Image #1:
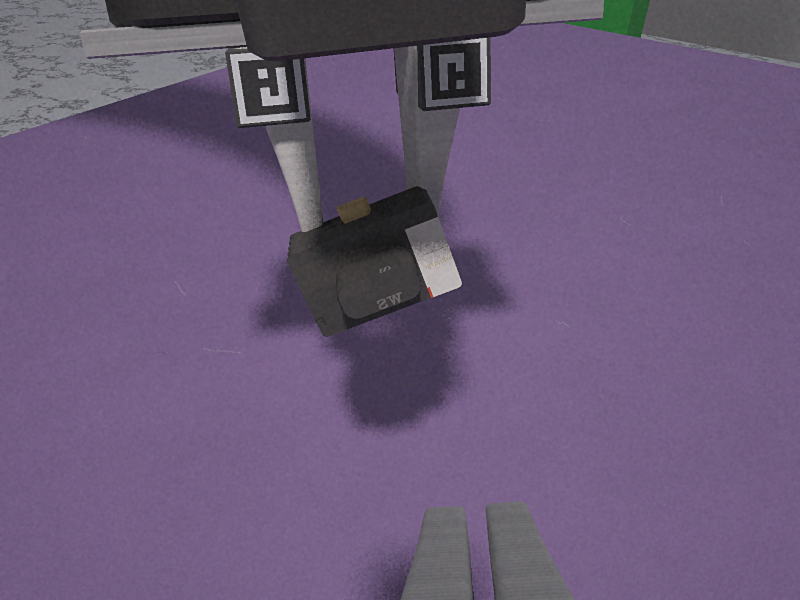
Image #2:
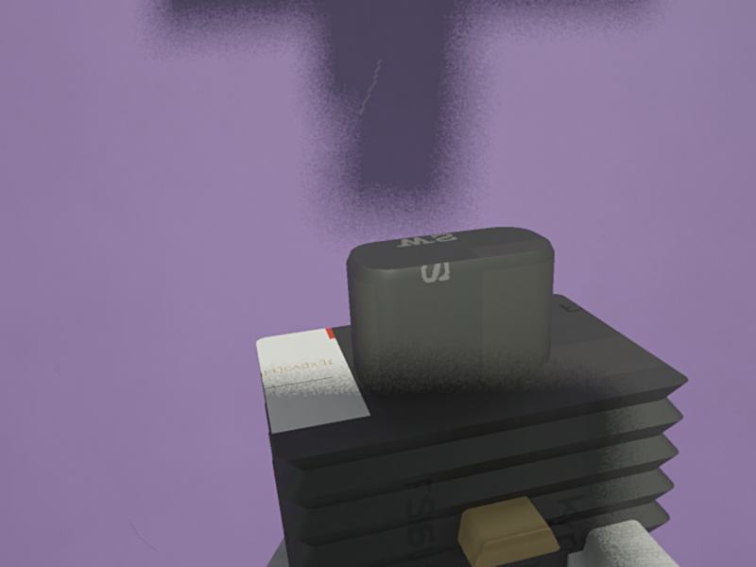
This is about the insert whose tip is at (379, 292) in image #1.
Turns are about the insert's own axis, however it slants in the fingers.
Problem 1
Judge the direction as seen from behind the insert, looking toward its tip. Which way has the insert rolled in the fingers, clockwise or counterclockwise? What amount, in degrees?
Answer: Clockwise, 16.8°
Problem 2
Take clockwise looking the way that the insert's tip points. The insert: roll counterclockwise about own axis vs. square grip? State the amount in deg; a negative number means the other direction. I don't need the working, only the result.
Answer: -16.8
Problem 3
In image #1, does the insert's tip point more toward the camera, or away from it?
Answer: Toward
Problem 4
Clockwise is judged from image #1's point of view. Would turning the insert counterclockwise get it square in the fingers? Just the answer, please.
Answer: No
